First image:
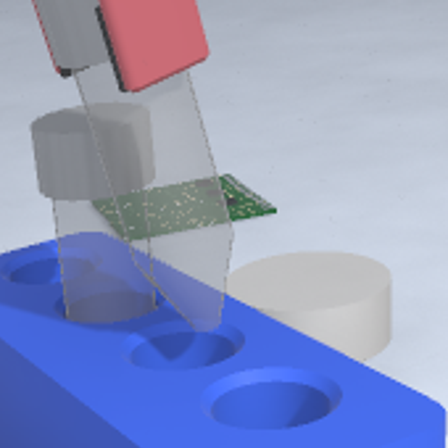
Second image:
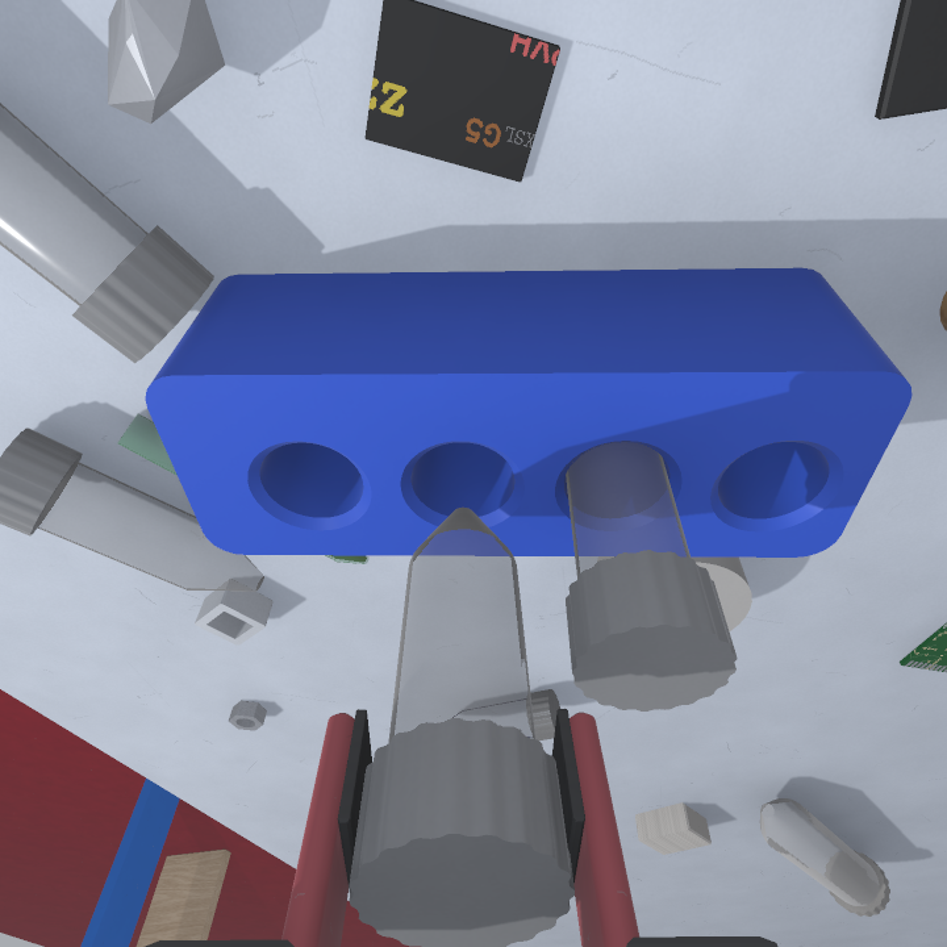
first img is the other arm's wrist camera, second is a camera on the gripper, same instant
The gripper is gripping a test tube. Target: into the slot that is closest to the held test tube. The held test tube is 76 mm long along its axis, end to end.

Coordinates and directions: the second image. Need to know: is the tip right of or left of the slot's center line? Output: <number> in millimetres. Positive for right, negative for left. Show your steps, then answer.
Tip at [463, 517], slot at [462, 488]
Gap along the axis ≈ 2.2 mm
Pushed straight in, it lands at [463, 510]
Its miss has a component of 2.2 px right
Scale that way ≈ 4.7 px/mm
Offset = 2.2 / 4.7 = 0.5 mm
=> 0.5
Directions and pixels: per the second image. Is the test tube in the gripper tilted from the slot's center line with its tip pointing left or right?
left
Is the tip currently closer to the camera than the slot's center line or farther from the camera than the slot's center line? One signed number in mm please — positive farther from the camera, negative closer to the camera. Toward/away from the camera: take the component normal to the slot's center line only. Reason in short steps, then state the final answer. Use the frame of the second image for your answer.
The second image: tip at [463, 517], slot at [462, 488]
The first image: tip at [207, 326], slot at [181, 343]
Let g be the gap along the axis, d the offset away from the second image's camera, and s the offset to the right in the second image
s ≈ 0.5 mm
In the second image it looks 6.1 mm out along the axis: 0.69 g + 0.72 d = 6.1
In the first image it looks 5.6 mm across the axis (right is positive): 0.91 d - 0.41 s = 5.6
Solving: g = 2.2 mm, d = 6.4 mm
=> 6.4
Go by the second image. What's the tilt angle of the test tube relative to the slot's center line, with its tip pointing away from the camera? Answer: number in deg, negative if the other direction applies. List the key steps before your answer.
If it were straight, the test tube would be seen about 46° from end-on
It's seen about 35° from end-on
Its rear end leans 46 - 35 = 11° closer to the camera, so its tip points farther from the camera
=> 11
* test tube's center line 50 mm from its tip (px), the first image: [139, 99]
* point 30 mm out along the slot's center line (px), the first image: [169, 204]
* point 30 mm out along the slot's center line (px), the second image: [455, 606]
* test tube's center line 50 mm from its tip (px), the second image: [462, 710]
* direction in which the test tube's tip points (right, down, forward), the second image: [-0.01, -0.52, 0.86]
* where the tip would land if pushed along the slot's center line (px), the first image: [208, 335]
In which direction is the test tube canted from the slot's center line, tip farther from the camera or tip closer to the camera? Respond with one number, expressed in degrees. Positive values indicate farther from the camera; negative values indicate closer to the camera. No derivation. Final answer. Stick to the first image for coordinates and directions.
3
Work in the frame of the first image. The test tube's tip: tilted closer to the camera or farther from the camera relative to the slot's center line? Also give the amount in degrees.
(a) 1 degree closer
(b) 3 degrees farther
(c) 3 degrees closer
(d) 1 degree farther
b
